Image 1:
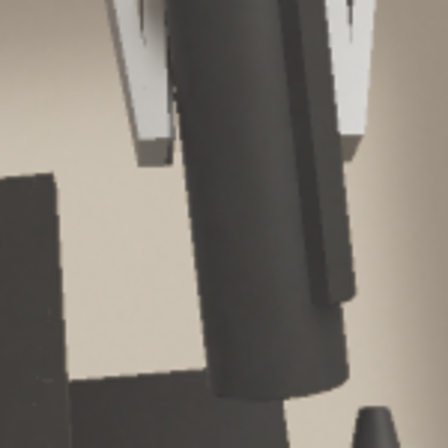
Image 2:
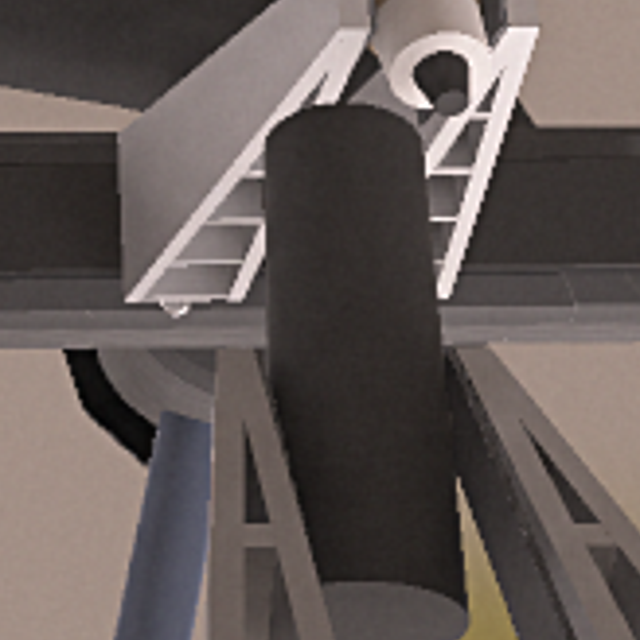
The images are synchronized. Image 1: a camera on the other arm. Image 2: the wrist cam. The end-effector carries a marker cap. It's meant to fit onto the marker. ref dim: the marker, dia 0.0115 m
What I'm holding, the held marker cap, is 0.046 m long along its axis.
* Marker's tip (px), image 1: [373, 407]
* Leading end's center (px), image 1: [278, 383]
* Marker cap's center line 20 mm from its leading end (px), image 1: [258, 204]
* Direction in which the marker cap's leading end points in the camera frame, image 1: [0.12, 0.99, 0.06]
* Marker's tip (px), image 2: [451, 104]
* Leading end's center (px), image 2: [342, 147]
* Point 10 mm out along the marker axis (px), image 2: [476, 175]
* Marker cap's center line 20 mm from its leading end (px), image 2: [352, 326]
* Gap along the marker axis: 2.9 mm
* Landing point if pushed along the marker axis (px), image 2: [337, 127]
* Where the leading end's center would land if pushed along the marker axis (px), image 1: [279, 410]

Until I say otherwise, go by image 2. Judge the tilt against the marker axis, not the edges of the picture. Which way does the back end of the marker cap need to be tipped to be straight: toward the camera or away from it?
The back end needs to be tipped toward the camera.

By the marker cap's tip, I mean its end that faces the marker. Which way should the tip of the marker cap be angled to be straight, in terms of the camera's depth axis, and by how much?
Away from the camera, 8°

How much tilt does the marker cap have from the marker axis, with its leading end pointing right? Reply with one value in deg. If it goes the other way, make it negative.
9

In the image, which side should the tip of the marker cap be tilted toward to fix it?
Left

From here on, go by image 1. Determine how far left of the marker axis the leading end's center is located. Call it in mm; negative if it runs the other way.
10.3

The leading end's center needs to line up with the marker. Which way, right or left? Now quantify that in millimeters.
10.3 mm right
